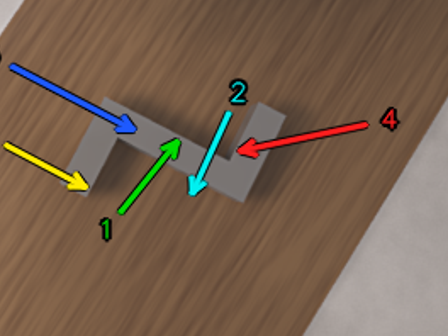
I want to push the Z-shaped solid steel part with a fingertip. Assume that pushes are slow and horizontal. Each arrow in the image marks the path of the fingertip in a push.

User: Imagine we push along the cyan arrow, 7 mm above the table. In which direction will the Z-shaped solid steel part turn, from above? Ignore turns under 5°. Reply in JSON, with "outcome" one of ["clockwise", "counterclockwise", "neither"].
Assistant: {"outcome": "clockwise"}

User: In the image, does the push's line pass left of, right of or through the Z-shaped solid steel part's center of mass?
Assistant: Right of it

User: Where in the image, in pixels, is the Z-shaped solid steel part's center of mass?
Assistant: (171, 150)

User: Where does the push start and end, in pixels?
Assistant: From (228, 113) to (192, 192)
